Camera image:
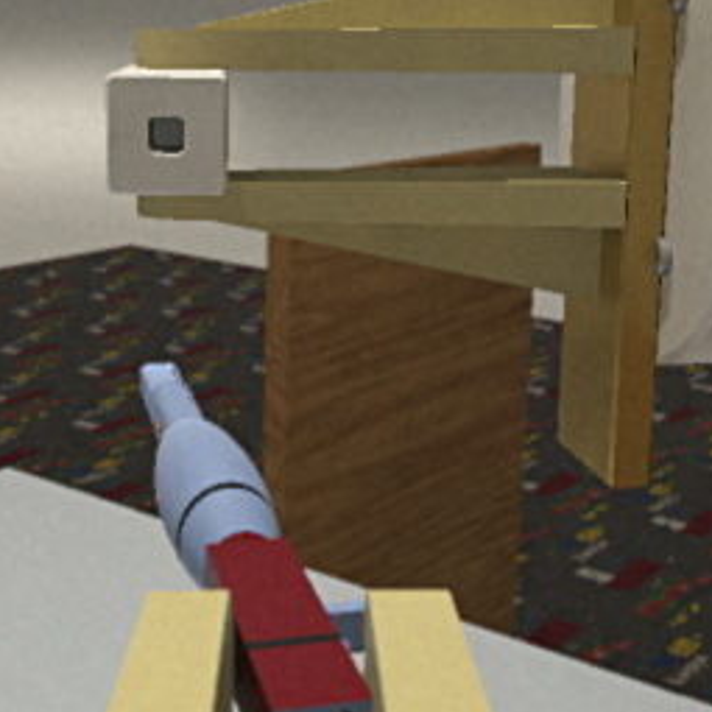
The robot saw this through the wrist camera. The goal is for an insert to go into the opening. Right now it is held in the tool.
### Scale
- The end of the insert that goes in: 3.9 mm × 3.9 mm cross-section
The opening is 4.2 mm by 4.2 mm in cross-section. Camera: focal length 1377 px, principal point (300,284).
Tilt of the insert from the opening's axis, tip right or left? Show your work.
Tip at (158,380)
50 mm back along its center line: (239,563)
If it were straight, that would be at (122,548)
The difference has a component of 116.3 px right
At about 13.19 px/mm, that's 116.3 / 13.19 = 8.8 mm
Its rear end leans asin(8.8 / 50) = 10° that way, so its tip points left
Final answer: left

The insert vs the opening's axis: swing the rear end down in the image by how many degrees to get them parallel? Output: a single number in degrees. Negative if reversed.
-2

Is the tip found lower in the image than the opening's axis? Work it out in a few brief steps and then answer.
Tip at (158,380), opening at (166,135)
Gap along the axis ≈ 12.2 mm
Pushed straight in, it lands at (164,354)
Its miss has a component of 219.7 px down in the image
Scale that way ≈ 8.37 px/mm
Offset = 219.7 / 8.37 = 26.2 mm
Final answer: yes
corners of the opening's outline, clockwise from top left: (148,116), (184,117), (184,153), (148,152)
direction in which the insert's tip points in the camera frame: [-0.22, -0.21, 0.95]
